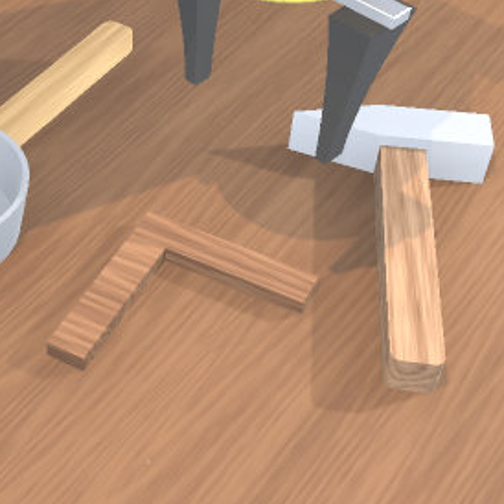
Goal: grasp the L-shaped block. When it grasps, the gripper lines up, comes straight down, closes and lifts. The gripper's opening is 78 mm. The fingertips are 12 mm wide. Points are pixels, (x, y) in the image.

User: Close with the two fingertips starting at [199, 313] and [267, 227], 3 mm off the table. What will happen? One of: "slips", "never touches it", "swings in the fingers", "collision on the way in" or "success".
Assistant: success
